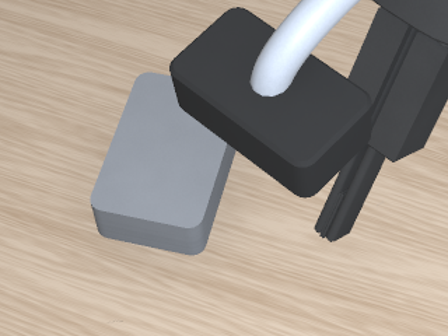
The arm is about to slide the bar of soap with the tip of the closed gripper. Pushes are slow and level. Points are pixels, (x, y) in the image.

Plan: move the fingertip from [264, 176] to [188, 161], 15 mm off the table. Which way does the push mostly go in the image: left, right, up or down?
left

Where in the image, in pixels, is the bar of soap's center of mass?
[169, 161]

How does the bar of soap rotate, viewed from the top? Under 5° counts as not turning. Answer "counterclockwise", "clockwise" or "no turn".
no turn
